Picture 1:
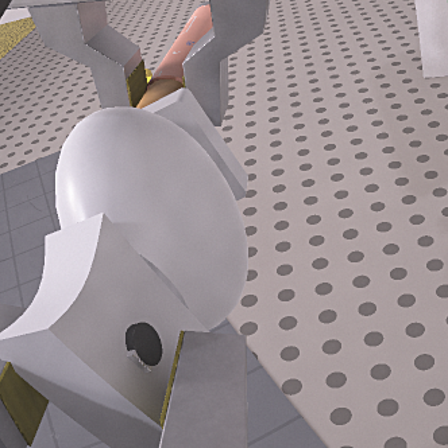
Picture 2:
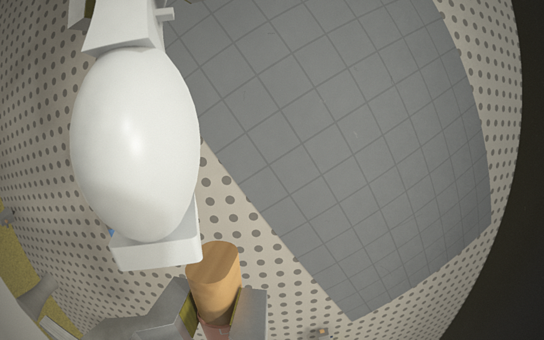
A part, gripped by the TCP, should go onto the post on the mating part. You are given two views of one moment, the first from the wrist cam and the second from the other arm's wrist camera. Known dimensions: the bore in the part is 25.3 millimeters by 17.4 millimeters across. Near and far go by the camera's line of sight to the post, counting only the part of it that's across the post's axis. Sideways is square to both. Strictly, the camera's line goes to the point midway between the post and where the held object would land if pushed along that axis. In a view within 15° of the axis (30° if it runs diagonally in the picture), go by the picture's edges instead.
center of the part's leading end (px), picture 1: x=181, y=151
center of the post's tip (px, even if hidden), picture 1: x=151, y=147
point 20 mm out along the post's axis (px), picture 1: x=133, y=184
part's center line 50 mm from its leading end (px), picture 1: x=137, y=279
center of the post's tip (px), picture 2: x=212, y=259
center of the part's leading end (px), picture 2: x=162, y=235
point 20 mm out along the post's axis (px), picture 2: x=203, y=211
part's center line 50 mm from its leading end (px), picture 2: x=135, y=71
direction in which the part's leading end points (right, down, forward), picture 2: [0.03, 0.95, 0.32]
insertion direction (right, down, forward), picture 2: [0.00, 0.94, 0.33]
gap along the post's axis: 1.31 cm
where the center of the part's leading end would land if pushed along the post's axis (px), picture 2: x=171, y=265
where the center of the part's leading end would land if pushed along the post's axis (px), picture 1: x=190, y=128
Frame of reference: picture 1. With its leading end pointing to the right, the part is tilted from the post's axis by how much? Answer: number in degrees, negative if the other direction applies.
-1.4
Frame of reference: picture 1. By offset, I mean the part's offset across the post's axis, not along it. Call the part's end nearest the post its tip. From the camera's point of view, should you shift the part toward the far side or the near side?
The far side
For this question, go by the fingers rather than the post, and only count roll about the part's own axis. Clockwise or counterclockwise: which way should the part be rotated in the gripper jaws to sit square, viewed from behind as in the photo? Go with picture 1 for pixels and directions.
Clockwise
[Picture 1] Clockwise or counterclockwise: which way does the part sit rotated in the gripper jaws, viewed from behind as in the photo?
Counterclockwise
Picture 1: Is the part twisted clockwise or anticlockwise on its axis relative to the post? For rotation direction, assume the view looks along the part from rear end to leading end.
anticlockwise
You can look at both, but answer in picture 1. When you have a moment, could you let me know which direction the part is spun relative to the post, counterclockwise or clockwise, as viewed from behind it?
Counterclockwise
